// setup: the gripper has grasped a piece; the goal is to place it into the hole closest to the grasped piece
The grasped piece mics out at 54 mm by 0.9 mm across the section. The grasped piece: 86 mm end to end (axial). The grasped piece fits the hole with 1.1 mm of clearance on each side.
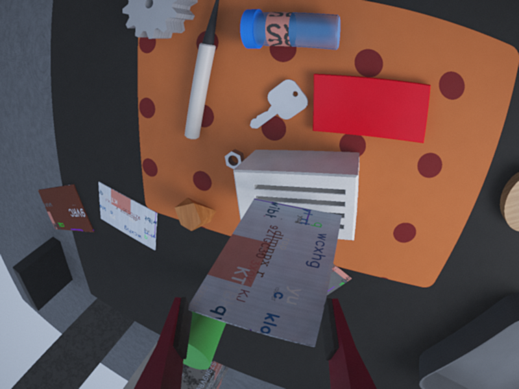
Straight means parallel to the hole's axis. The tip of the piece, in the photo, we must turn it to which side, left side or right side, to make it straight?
right
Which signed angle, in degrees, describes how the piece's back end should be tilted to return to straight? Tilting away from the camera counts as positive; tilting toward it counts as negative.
-6°
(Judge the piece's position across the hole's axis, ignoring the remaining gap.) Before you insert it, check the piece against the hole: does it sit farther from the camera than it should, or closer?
Farther
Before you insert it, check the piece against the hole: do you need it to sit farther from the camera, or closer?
Closer
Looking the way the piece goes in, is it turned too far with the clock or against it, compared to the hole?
With it
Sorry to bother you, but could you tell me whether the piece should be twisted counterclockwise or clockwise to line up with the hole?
Counterclockwise
